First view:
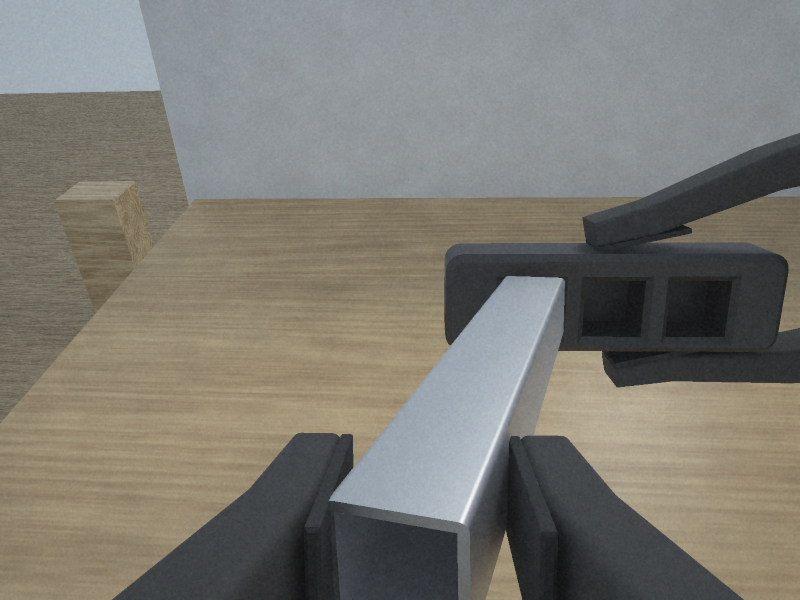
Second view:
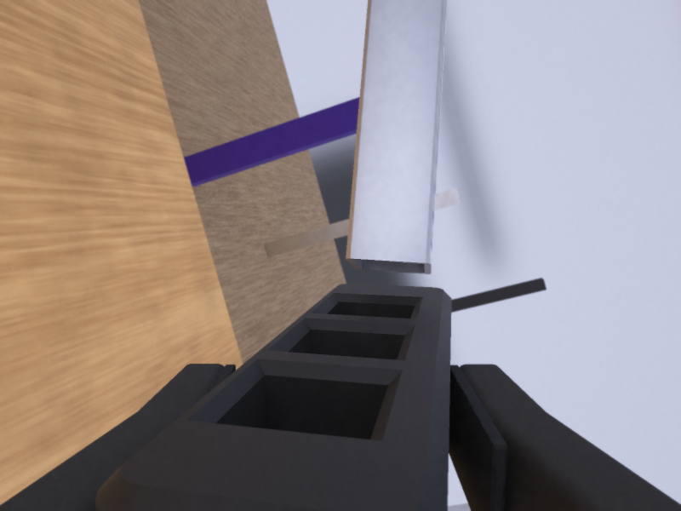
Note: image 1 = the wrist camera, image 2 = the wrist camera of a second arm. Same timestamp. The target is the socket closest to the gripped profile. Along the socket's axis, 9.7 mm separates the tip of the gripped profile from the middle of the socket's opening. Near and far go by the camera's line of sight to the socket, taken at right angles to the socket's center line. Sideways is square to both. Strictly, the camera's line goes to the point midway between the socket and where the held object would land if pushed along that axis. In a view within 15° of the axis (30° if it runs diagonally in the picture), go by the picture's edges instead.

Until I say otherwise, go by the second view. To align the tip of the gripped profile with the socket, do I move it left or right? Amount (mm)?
4.8 mm left
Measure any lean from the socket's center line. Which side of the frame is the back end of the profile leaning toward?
Right
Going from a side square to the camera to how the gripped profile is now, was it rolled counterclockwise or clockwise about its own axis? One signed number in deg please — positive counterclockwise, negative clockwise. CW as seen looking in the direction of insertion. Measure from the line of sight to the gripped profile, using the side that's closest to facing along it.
-5
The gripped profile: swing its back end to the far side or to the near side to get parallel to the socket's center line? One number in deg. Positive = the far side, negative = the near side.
-16
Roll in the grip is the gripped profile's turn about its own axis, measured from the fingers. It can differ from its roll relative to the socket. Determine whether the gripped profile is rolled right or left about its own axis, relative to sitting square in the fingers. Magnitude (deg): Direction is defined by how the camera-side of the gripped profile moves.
2° right
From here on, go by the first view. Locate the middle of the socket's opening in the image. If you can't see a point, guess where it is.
[530, 310]
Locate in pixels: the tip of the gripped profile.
[533, 305]
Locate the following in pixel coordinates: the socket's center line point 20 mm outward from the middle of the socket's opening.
[540, 328]
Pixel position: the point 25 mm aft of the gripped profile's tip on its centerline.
[522, 327]
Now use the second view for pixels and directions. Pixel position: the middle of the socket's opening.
[370, 304]
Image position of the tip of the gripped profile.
[390, 266]
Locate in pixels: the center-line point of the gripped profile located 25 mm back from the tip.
[397, 170]
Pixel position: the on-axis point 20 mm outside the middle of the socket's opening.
[371, 225]
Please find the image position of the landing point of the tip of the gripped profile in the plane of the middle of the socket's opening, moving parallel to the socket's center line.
[389, 304]
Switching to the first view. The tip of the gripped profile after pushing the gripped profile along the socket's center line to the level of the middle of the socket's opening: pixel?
[529, 297]
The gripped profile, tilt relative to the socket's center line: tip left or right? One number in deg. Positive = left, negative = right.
-14
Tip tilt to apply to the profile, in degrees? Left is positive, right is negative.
+14°
